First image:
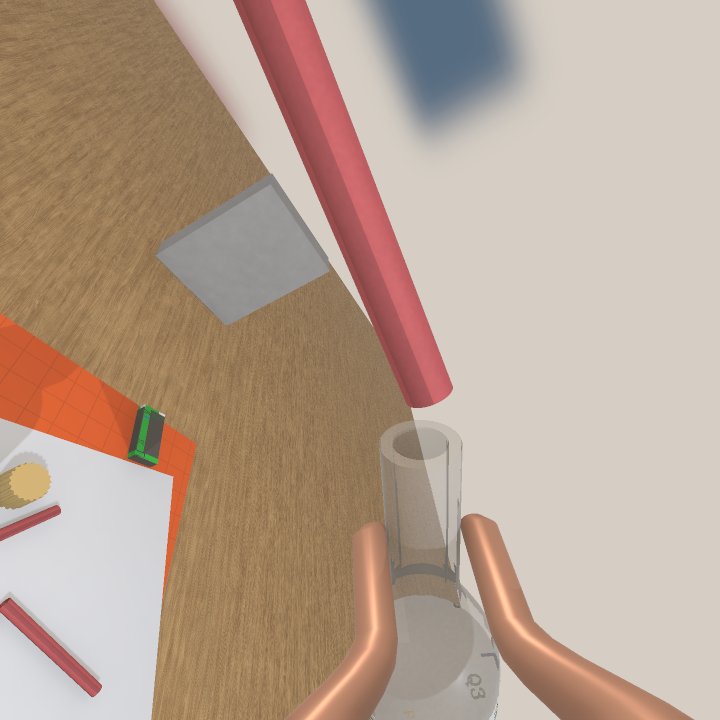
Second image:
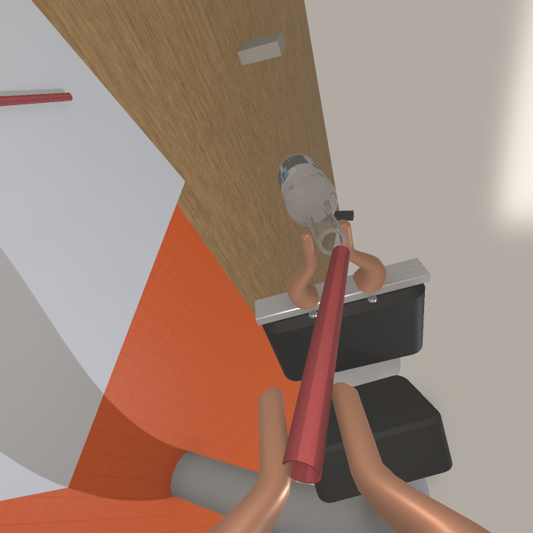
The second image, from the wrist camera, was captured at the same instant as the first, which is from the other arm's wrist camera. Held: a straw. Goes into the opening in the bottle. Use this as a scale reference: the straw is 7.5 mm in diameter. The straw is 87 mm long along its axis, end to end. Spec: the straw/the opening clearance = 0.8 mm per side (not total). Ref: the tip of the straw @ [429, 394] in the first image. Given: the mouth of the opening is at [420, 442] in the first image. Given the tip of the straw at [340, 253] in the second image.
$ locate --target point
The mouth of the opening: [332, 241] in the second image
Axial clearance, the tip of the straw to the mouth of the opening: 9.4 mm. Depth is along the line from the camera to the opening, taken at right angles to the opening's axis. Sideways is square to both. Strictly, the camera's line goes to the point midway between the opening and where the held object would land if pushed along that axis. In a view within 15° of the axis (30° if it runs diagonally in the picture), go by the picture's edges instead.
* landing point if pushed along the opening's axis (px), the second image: [335, 243]
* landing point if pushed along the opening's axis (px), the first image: [429, 445]
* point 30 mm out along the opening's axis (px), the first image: [415, 255]
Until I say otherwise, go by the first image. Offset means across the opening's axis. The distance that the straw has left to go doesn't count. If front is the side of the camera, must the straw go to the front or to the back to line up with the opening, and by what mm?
To the back, 0.9 mm.
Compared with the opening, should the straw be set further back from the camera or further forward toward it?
Further back
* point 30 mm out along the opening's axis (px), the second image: [351, 278]
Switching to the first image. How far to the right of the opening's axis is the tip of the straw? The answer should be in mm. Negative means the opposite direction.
1.5
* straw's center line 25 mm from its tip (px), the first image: [364, 235]
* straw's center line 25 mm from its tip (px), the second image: [334, 286]
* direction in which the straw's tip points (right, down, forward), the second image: [0.28, -0.50, 0.82]
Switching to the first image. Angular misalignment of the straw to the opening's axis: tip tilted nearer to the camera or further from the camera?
nearer
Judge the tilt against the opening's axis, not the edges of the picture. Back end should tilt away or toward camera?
toward
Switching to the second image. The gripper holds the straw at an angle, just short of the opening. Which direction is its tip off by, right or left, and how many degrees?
Right, 16.7 degrees
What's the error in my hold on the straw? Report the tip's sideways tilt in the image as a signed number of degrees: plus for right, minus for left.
16.7°
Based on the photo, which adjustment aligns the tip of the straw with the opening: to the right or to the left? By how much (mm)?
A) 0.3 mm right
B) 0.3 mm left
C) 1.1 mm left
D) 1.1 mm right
C
